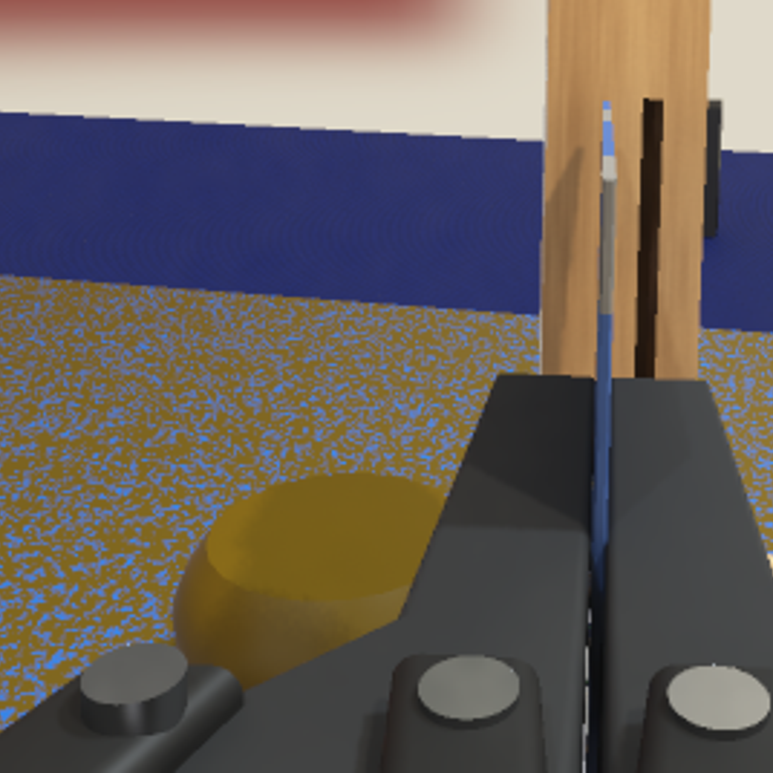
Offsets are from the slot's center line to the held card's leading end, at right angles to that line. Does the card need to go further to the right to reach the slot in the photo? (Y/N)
Y
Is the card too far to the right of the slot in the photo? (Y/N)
N
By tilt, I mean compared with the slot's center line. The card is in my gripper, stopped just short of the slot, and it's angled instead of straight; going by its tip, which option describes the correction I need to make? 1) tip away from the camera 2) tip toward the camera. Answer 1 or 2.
2
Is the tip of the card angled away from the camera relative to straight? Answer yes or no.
yes
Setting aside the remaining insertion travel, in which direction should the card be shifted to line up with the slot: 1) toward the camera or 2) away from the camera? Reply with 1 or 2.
2
